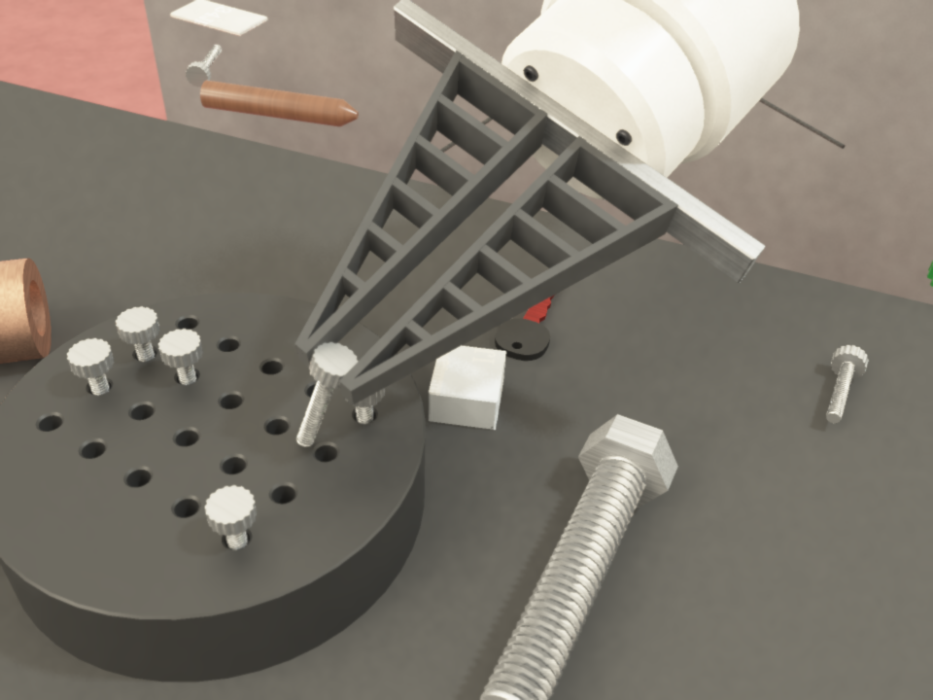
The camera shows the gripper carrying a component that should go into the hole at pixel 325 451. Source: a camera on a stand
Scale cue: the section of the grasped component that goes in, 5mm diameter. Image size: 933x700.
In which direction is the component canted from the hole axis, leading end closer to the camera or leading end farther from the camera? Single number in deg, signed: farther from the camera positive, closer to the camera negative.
4.5

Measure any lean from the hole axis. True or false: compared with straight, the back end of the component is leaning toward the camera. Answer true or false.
true

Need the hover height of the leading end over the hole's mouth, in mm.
1

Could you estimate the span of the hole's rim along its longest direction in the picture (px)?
23

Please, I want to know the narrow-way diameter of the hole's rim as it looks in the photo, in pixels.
17

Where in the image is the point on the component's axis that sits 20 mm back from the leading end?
[322, 394]

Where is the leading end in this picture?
[304, 440]

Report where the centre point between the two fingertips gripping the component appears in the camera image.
[324, 374]

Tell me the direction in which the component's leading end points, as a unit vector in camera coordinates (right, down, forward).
[-0.35, 0.69, 0.64]

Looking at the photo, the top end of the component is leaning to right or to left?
right

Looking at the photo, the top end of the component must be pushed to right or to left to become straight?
left

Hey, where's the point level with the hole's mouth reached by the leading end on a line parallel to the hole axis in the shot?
[305, 442]

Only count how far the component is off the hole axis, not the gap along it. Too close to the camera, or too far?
Too far.

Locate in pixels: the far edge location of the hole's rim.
[324, 443]

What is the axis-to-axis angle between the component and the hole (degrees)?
18.4
